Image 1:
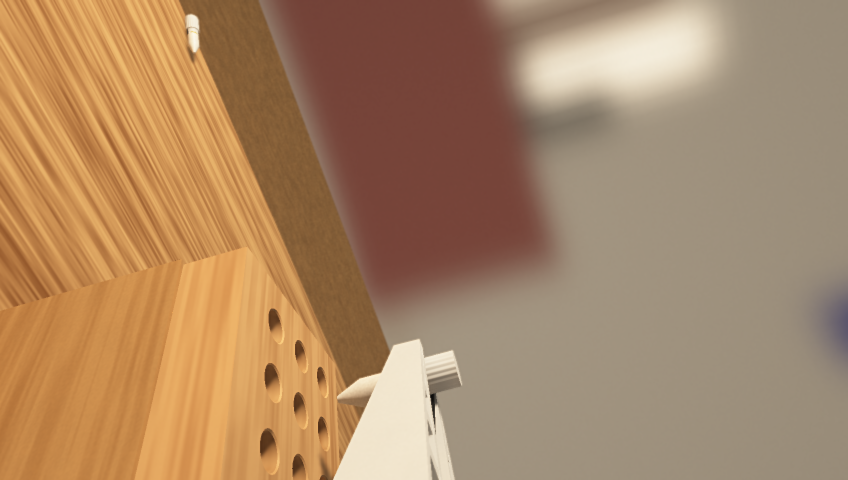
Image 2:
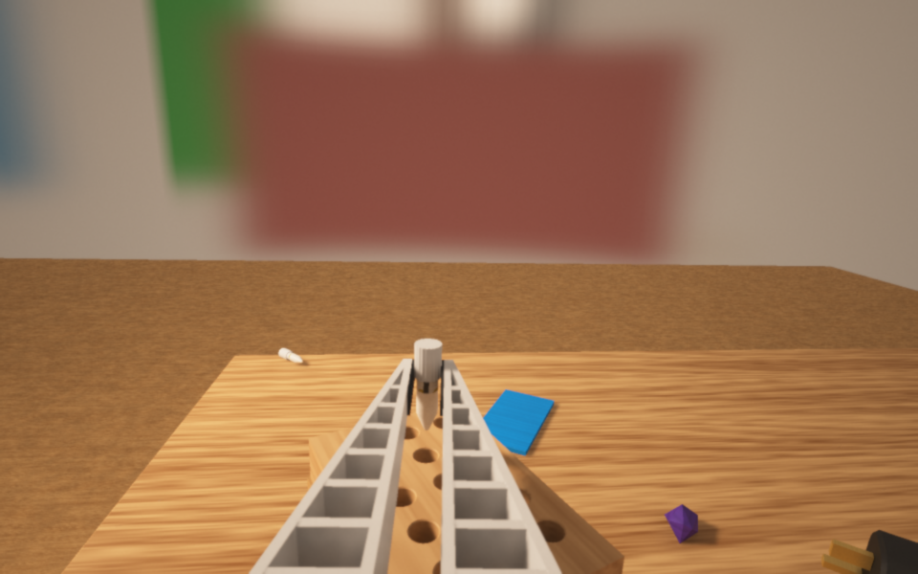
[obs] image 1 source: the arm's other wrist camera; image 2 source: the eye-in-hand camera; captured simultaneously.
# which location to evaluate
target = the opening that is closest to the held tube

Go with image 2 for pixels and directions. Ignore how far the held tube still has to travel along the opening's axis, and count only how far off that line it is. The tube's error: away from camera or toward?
Away from the camera.
